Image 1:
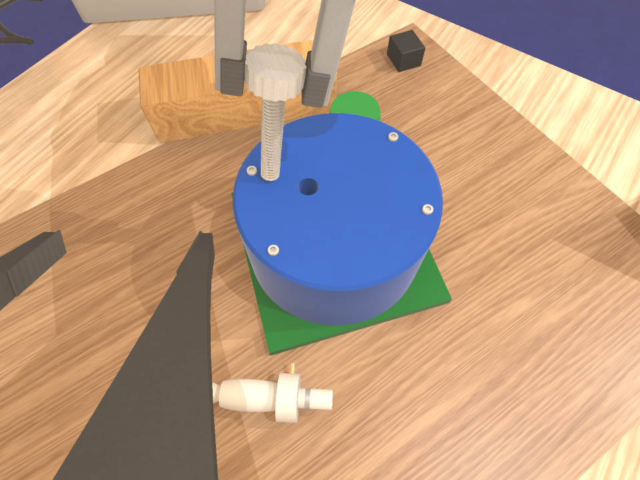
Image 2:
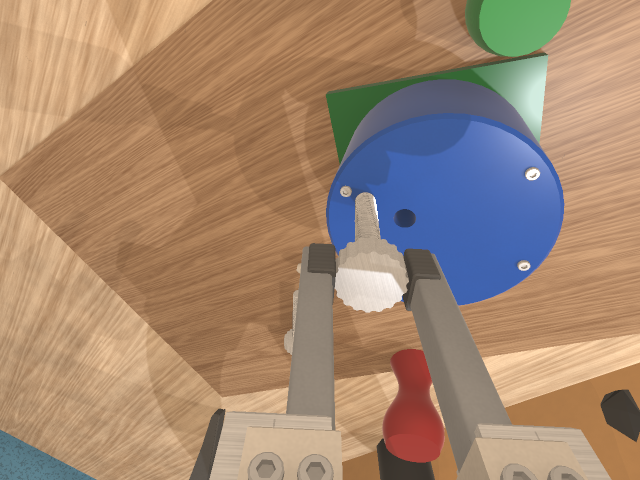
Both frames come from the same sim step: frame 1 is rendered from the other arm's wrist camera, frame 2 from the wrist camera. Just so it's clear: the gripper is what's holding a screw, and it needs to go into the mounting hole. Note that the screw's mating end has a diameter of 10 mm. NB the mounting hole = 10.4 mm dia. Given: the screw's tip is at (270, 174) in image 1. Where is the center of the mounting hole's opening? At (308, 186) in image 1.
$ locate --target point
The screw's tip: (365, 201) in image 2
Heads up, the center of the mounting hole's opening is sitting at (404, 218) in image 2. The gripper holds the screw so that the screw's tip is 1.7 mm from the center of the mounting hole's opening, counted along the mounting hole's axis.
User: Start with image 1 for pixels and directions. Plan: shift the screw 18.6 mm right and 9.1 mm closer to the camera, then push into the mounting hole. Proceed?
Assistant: No. Tilt the screw's tail end 9° left and 6° closer to the camera, pivoting on its tip. Then make that move, and slide it straight in.
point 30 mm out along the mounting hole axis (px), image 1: (306, 148)
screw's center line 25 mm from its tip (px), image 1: (271, 137)
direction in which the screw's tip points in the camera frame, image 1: [-0.13, 0.55, 0.83]
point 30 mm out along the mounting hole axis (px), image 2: (401, 256)
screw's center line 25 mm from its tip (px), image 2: (366, 226)
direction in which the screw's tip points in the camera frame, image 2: [0.08, -0.49, 0.87]
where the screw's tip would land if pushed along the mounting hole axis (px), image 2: (365, 199)
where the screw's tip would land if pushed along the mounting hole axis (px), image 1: (270, 176)
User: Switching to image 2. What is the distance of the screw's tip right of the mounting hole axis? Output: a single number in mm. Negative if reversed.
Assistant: -19.5
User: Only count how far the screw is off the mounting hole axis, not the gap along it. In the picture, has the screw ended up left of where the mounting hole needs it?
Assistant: Yes
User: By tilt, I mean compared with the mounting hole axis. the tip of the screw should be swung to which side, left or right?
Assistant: right
